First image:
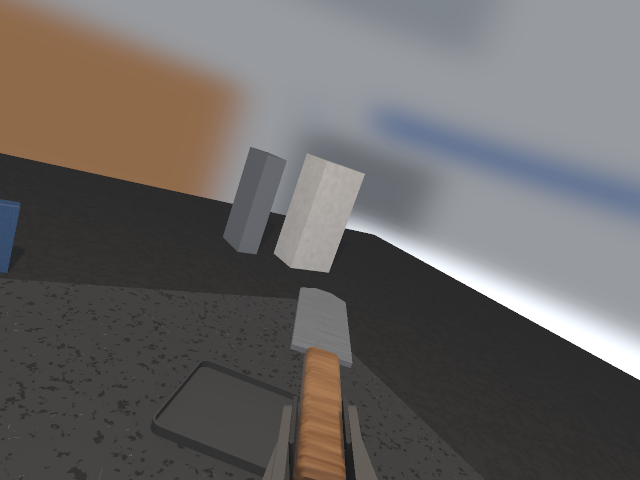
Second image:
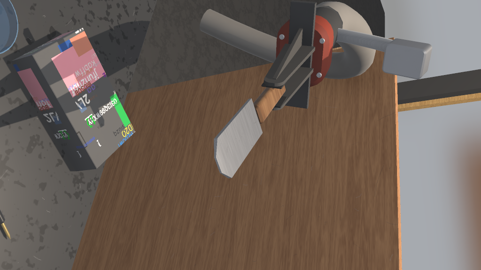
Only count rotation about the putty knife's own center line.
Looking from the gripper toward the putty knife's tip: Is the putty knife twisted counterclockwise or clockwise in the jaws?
Clockwise
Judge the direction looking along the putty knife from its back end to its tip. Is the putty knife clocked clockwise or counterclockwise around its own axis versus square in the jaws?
Clockwise
